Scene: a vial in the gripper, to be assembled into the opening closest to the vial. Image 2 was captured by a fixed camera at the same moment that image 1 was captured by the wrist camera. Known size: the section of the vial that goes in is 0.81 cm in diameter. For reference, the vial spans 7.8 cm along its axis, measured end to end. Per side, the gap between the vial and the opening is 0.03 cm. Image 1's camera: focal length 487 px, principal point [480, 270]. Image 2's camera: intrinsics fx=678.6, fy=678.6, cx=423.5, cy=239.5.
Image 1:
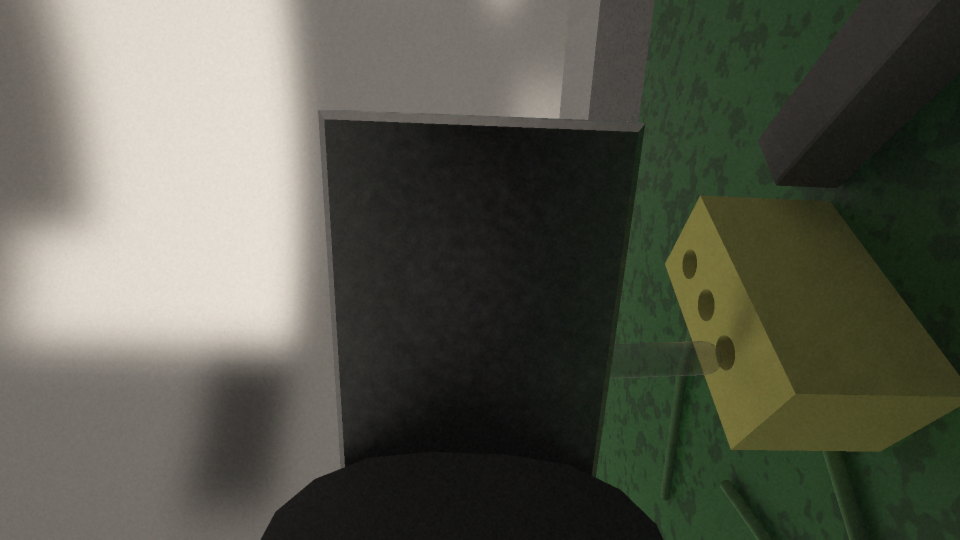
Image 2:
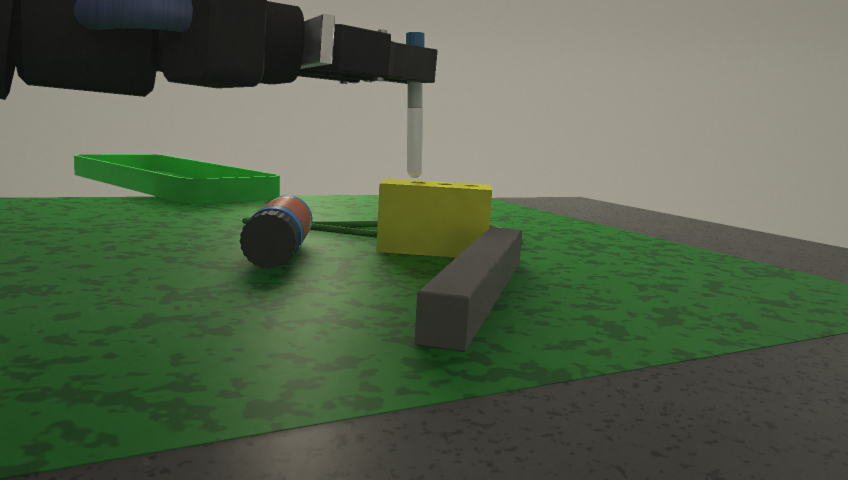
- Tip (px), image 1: [719, 357]
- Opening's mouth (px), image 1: [725, 352]
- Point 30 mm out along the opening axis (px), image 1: [606, 349]
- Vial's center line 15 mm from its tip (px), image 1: [659, 359]
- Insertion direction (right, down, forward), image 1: [1.00, 0.03, 0.05]
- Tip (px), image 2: [414, 177]
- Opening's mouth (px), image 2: [418, 182]
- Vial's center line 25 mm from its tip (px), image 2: [414, 132]
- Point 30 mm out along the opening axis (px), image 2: [421, 128]
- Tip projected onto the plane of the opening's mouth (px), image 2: [414, 182]
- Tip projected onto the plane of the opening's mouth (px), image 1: [729, 357]
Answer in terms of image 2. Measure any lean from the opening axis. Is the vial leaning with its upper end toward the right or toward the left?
Its upper end is leaning toward the left.
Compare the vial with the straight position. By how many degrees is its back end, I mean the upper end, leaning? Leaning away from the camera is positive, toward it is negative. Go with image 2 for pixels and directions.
+2°
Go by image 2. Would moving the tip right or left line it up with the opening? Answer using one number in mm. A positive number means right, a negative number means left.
2
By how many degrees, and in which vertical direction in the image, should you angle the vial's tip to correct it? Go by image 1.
3° down
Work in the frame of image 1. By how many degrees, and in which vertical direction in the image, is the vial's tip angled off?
3° up
